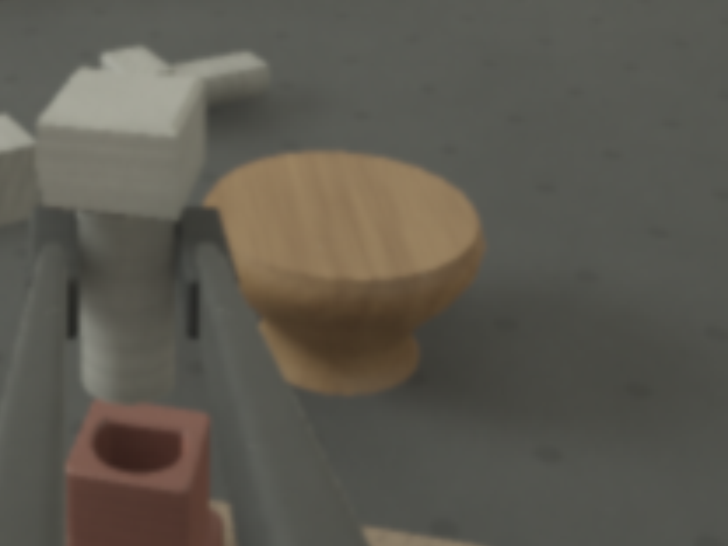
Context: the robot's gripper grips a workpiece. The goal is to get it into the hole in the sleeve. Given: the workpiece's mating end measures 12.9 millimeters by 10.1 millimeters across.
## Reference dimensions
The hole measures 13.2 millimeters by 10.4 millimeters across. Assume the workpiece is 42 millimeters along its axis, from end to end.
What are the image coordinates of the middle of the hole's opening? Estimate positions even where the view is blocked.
[139, 440]
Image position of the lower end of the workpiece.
[129, 377]
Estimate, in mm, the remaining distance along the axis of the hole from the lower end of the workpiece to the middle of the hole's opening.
10.1 mm
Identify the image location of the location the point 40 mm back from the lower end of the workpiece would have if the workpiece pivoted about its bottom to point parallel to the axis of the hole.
[124, 111]
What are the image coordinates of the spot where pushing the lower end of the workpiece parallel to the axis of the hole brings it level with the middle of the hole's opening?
[130, 439]
